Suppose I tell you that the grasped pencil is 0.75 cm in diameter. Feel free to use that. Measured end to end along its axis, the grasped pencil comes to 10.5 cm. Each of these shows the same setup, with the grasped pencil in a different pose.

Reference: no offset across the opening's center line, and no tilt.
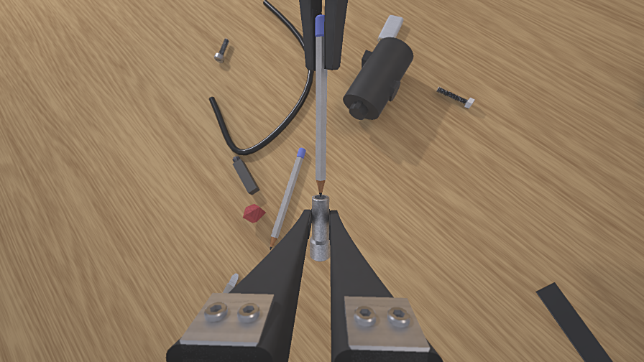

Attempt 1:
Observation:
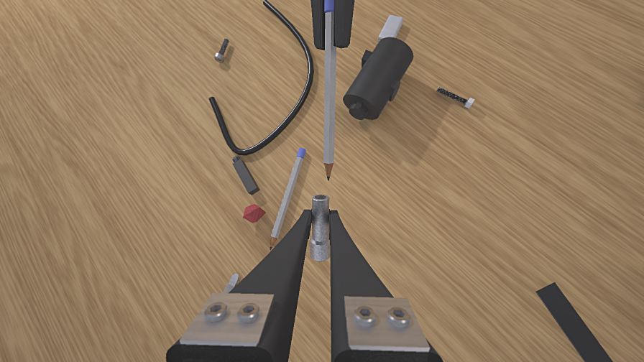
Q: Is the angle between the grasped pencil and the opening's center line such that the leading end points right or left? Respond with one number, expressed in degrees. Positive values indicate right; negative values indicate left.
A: 0

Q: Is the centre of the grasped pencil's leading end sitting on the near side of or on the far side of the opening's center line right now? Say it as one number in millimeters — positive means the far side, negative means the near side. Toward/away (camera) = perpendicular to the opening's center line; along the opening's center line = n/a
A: -1
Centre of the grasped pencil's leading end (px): x=328, y=180
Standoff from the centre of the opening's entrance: 12 mm

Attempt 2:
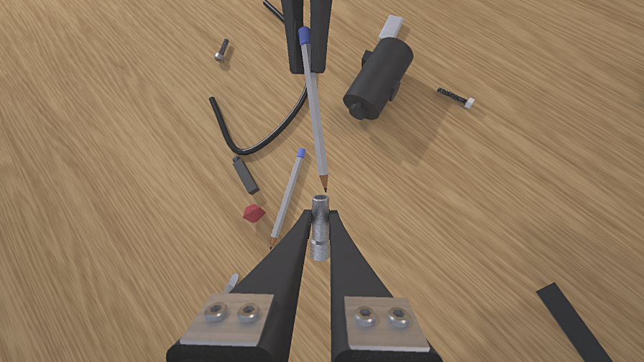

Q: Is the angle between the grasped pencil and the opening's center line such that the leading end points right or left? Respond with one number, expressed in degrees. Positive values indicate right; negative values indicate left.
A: 8

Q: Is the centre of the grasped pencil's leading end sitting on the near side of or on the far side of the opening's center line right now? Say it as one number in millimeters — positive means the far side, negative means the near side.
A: 3
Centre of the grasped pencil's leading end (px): x=325, y=192
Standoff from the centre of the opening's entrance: 2 mm

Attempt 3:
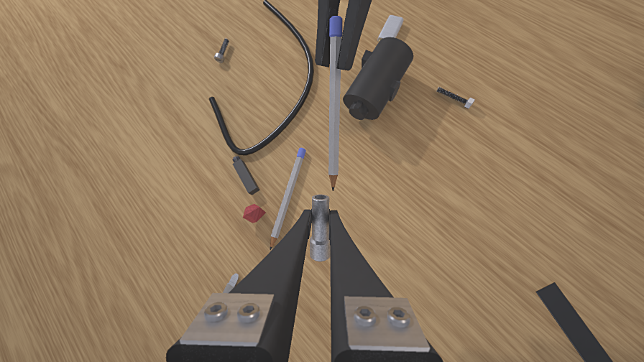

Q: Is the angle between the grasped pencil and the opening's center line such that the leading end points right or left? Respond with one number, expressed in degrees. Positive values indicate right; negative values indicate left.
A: 0

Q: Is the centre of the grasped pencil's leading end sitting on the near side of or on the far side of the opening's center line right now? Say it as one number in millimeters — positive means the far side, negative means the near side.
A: 7
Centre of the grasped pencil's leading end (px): x=333, y=190
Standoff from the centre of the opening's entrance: 2 mm

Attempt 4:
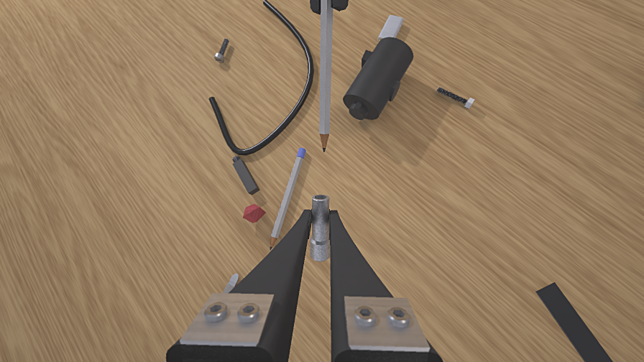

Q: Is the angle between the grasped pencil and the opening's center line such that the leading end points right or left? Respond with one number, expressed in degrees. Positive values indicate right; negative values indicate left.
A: 0

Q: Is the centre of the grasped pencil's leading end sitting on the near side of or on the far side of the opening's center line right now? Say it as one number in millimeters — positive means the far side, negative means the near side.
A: 3
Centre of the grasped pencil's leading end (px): x=324, y=152
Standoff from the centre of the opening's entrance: 30 mm

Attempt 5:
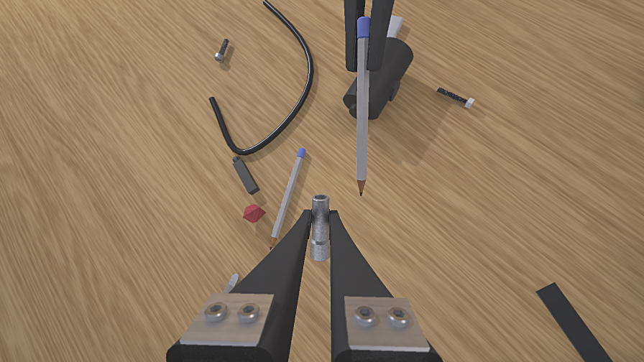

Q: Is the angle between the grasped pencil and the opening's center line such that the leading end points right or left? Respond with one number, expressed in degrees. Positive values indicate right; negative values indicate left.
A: 2

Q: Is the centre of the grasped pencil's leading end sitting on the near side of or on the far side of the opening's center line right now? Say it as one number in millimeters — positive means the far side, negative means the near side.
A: 5
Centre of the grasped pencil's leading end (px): x=361, y=196
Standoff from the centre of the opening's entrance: 0 mm

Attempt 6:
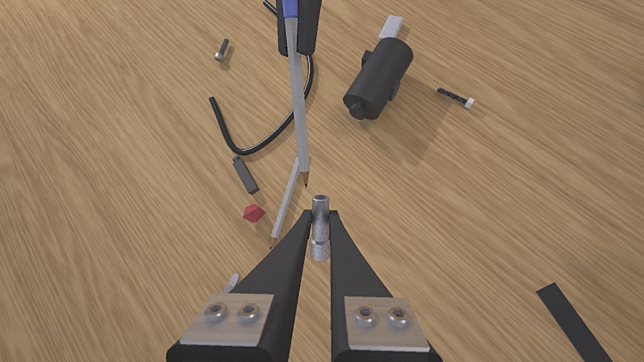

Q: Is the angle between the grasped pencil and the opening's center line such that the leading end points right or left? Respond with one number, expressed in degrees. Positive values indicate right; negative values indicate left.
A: 4

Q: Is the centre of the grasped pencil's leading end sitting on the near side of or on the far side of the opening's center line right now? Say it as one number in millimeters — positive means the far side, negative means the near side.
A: -1
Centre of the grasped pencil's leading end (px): x=306, y=187
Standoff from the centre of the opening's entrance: 7 mm

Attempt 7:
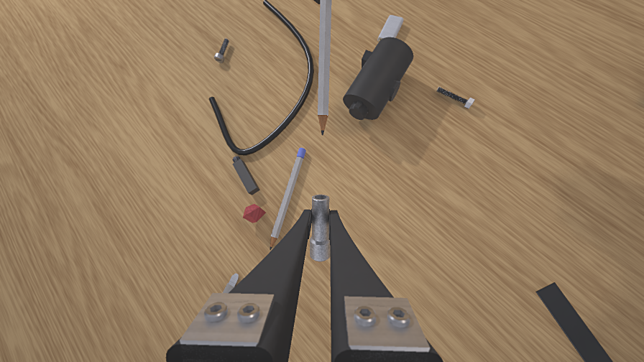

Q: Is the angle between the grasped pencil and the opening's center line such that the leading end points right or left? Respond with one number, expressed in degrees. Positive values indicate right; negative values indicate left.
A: -1

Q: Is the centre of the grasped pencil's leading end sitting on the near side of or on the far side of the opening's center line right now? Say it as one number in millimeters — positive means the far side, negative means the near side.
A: 1
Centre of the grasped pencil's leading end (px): x=322, y=135
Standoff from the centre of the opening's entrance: 41 mm
